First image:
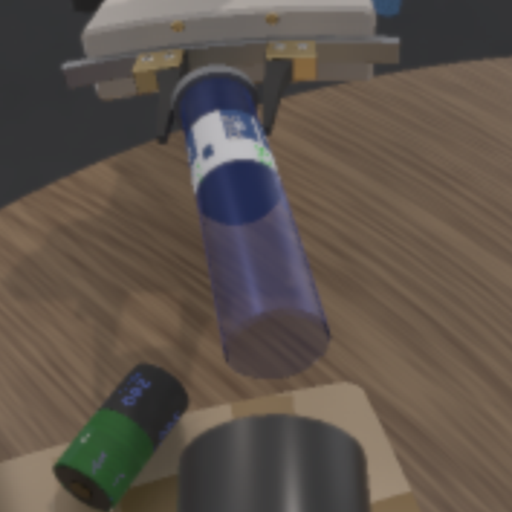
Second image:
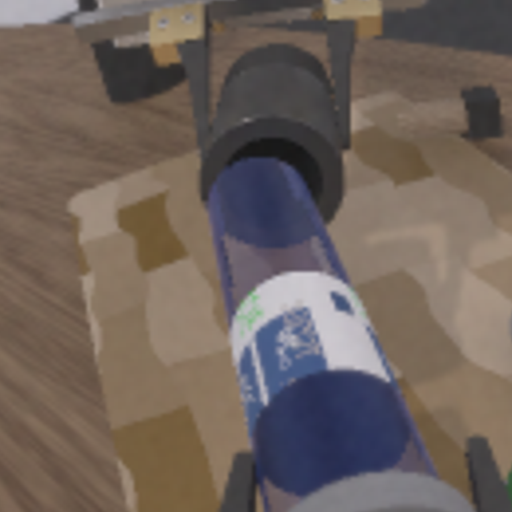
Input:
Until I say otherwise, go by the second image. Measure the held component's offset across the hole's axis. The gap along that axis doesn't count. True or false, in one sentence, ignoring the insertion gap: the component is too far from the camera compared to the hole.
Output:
False, it is not too far from the camera.

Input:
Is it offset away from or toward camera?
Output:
Toward

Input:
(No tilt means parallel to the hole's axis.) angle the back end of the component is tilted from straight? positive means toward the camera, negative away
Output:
+1.7°

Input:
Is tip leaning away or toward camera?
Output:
away

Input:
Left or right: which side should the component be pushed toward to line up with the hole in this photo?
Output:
right

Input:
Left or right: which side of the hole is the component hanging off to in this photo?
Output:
left

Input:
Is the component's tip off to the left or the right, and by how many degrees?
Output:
The left, 8.3°

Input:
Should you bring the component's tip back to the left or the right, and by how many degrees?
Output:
The right, 8.3°
